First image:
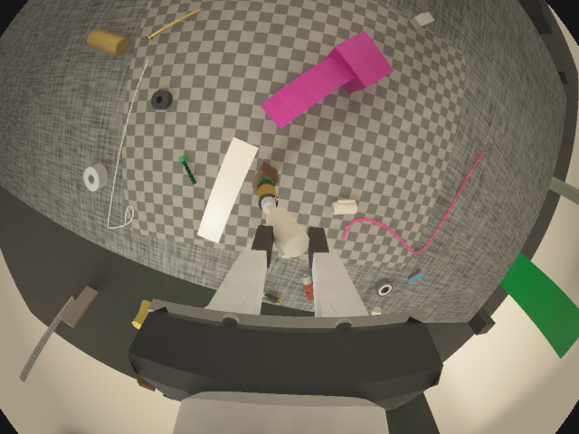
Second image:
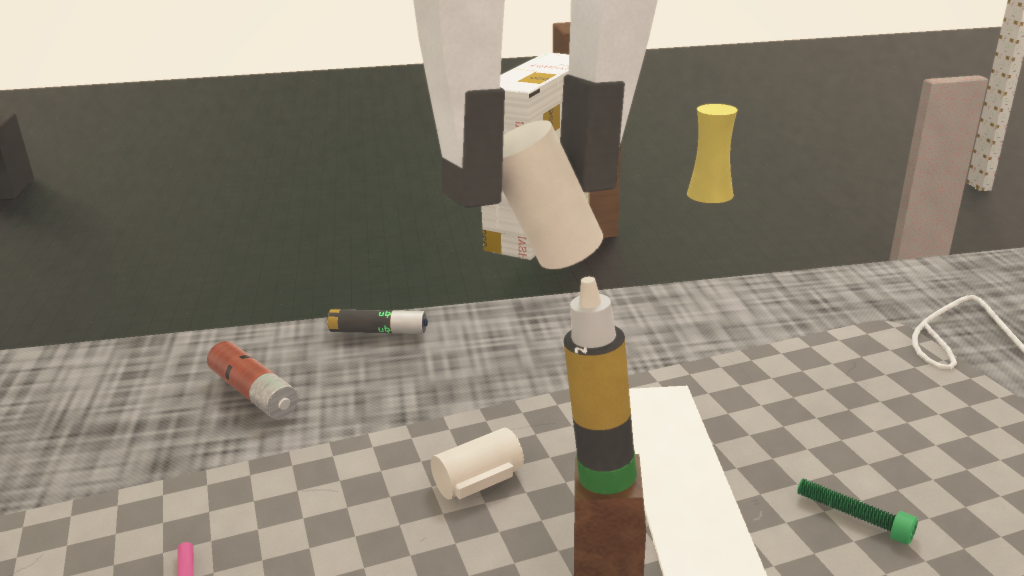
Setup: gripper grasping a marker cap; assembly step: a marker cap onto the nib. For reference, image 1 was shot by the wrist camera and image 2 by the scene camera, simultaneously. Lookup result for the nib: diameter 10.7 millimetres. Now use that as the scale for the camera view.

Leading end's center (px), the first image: [277, 217]
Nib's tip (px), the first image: [269, 212]
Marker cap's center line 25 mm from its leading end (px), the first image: [294, 242]
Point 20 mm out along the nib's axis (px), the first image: [272, 227]
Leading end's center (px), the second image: [571, 249]
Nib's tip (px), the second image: [588, 279]
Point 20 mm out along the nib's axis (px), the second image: [580, 200]
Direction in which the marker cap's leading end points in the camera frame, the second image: [0.43, 0.79, 0.44]
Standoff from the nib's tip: 9.5 mm
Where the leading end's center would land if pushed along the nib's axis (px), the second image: [575, 286]
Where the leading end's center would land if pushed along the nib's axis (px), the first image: [275, 211]

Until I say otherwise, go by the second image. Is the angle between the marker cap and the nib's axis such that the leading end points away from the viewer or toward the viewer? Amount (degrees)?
Away, 2 deg

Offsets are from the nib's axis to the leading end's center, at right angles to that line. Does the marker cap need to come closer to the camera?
No.

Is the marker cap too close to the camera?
Yes.

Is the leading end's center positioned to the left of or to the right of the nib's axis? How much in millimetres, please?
Left, 3.1 mm

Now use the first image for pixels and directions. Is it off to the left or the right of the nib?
right

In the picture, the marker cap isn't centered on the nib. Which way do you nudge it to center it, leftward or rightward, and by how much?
Leftward, 4.0 mm

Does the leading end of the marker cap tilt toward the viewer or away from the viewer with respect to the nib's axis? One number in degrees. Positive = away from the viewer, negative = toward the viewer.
-10

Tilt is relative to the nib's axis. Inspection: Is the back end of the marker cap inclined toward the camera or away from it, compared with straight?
The back end is inclined 10° away from the camera.
